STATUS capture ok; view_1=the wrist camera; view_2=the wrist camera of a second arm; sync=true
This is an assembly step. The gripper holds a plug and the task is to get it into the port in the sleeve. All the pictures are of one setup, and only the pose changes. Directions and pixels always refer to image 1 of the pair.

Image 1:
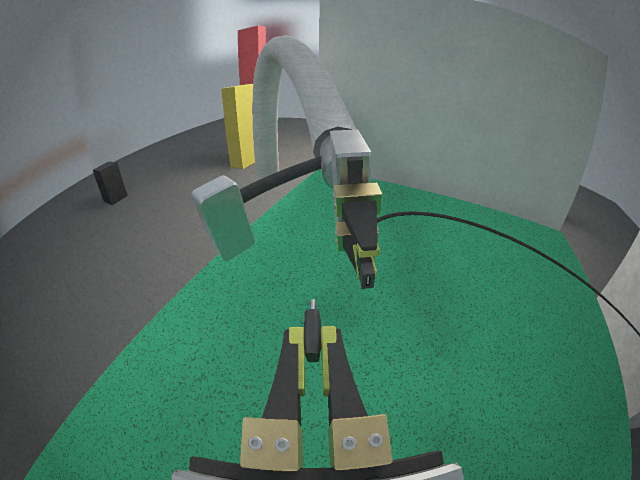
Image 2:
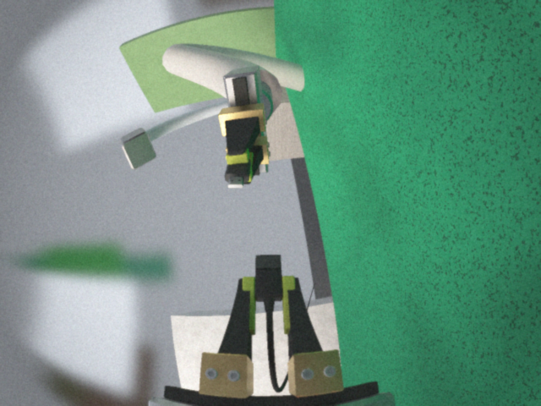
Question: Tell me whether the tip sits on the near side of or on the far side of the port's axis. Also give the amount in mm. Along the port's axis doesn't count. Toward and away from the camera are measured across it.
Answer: 18.5 mm to the near side
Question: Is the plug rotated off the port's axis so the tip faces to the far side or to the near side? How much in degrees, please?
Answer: 0 degrees
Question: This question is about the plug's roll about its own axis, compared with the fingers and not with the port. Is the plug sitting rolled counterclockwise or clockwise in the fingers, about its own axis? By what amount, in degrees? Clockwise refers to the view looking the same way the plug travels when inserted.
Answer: 6 degrees counterclockwise
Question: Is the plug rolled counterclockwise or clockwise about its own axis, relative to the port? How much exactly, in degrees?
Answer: 1 degree counterclockwise
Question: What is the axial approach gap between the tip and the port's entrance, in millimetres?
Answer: 23.8

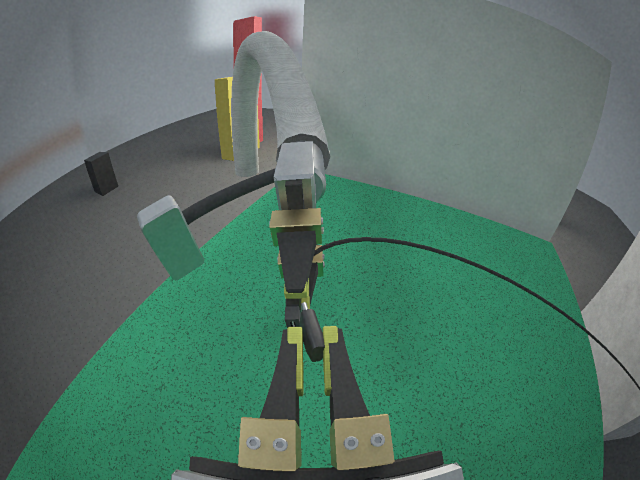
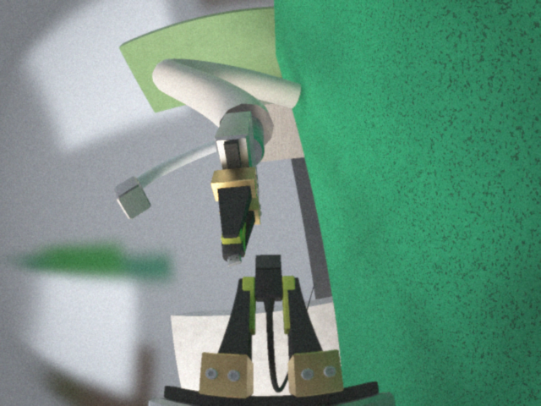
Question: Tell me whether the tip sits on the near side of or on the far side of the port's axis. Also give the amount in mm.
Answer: 19.7 mm to the near side
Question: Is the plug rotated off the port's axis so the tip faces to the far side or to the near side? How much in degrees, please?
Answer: 14 degrees to the far side
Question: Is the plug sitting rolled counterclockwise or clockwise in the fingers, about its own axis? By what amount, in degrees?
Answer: 7 degrees clockwise
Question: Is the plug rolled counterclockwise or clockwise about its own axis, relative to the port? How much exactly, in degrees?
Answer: 11 degrees clockwise
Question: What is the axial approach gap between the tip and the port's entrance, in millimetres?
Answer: 1.2
